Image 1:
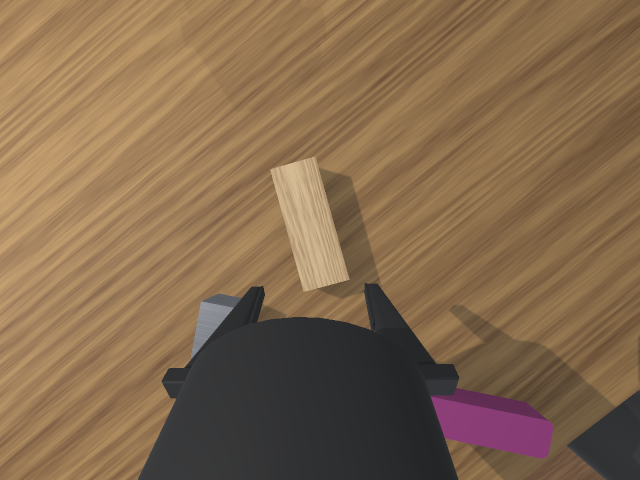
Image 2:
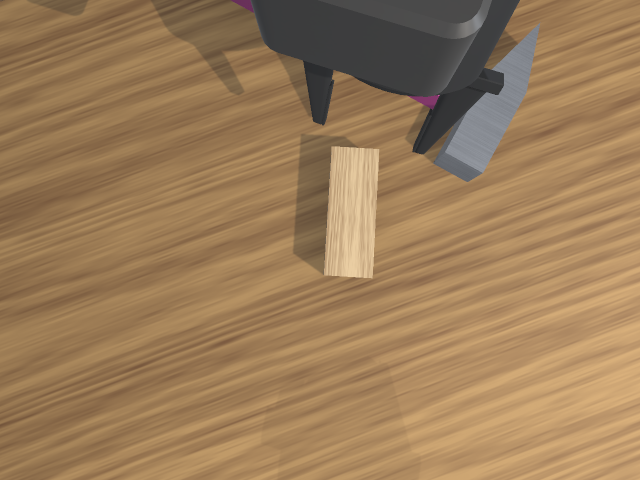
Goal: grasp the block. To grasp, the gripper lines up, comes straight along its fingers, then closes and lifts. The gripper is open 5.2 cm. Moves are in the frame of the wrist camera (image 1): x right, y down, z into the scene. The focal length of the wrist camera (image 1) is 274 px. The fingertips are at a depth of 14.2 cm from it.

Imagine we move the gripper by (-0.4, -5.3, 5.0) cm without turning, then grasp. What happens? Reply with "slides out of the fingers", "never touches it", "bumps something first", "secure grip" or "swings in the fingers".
secure grip

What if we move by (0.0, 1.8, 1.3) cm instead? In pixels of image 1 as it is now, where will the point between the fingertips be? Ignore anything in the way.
(314, 316)

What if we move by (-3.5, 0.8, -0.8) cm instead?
(241, 307)

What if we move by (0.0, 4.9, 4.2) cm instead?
(315, 350)

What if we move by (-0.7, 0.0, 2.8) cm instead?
(303, 280)

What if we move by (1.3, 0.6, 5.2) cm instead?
(333, 283)

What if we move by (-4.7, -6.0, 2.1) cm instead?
(235, 181)

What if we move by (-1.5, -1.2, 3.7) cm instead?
(292, 260)

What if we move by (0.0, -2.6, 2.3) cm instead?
(314, 239)
